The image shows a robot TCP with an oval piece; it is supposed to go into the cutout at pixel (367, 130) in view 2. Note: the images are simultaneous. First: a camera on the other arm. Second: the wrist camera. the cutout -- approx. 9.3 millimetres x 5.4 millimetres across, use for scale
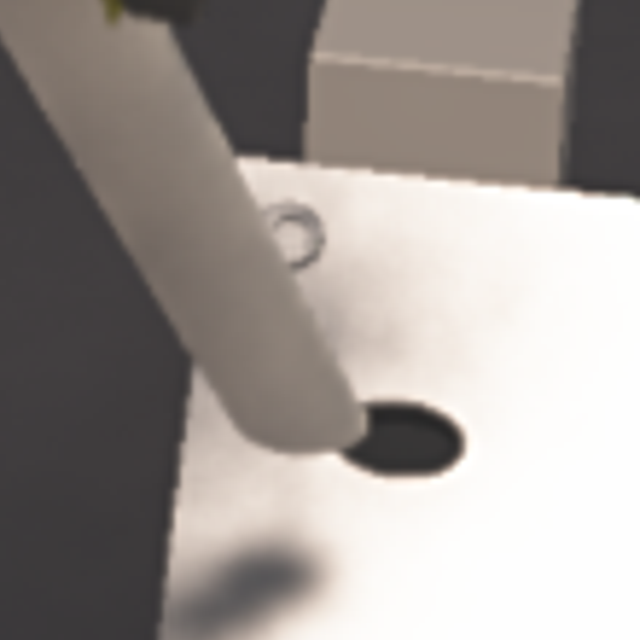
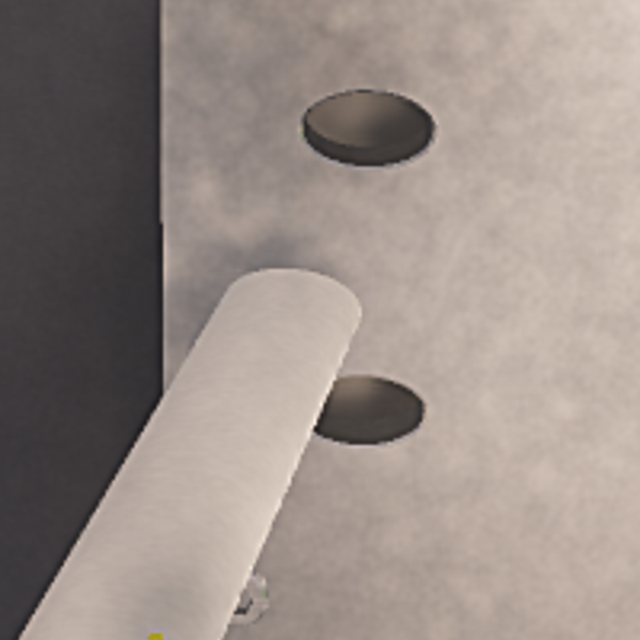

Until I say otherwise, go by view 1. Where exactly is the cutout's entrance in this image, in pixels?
[399, 439]
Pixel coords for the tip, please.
[300, 420]
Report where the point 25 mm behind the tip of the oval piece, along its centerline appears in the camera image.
[221, 278]
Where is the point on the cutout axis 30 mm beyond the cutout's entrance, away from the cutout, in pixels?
[376, 299]
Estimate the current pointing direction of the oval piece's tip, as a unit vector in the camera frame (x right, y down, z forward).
[0.03, 0.24, 0.97]
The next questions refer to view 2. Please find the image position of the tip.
[293, 305]
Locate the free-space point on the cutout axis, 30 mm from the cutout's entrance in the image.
[368, 260]
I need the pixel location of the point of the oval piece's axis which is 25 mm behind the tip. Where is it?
[228, 431]
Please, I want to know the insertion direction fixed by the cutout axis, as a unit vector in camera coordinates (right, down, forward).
[-0.02, -0.37, 0.93]
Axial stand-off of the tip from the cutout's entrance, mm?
21 mm
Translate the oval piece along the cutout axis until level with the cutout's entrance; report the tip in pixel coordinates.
[300, 209]
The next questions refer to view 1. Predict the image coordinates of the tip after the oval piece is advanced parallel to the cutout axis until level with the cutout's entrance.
[320, 513]
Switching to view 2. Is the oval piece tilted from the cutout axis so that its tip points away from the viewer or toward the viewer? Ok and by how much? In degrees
away, 2 degrees
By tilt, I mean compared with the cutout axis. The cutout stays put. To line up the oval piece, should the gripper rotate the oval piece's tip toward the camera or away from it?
Rotate the tip 2° toward the camera.
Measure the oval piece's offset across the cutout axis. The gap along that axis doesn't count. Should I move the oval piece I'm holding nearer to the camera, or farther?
I should move it nearer.
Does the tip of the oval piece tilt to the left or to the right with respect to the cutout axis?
right
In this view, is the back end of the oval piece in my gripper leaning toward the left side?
Yes
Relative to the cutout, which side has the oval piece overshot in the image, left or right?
Left
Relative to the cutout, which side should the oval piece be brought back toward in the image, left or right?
Right
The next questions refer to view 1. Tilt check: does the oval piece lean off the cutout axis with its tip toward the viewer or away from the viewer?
toward
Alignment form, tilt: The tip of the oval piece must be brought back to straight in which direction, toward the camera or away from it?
The tip must be brought back 4° away from the camera.
